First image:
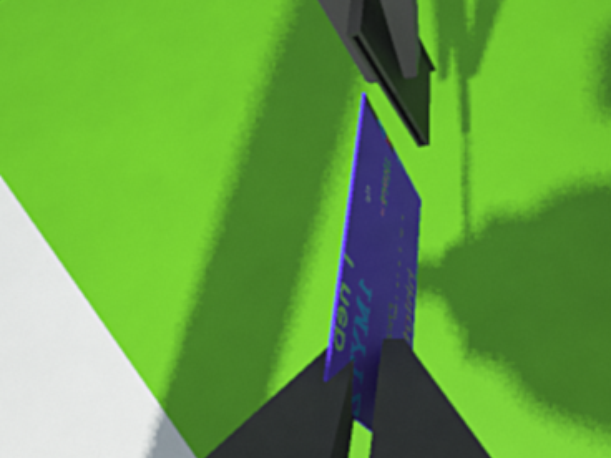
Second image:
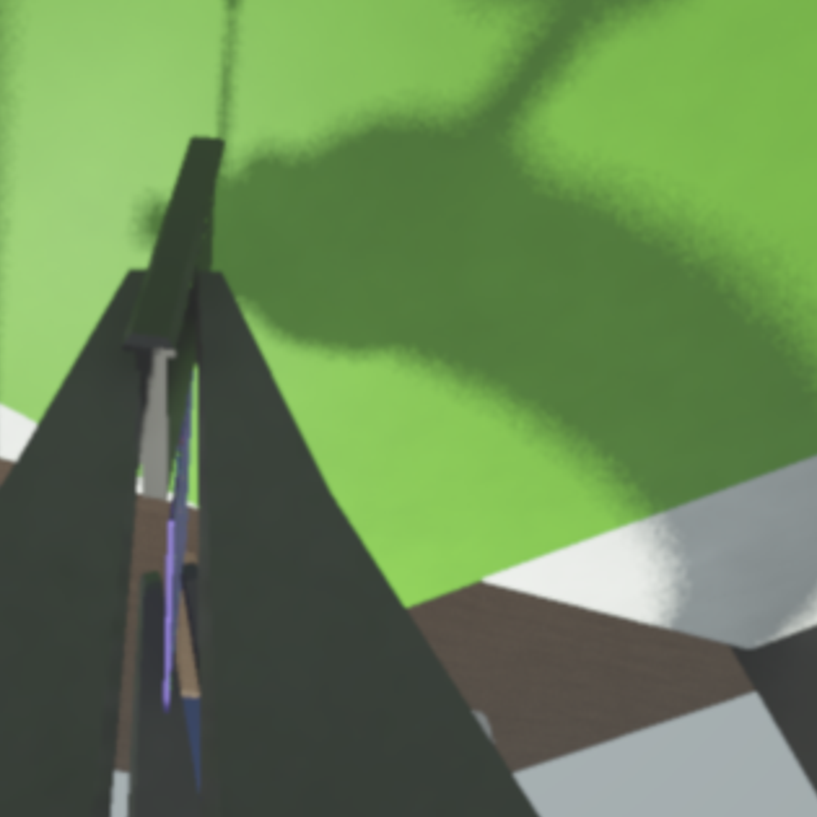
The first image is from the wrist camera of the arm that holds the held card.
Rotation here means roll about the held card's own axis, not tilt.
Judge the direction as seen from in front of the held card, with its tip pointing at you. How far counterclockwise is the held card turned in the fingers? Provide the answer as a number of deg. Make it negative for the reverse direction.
-19
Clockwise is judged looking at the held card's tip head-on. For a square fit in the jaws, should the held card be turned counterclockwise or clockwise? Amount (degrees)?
19° counterclockwise
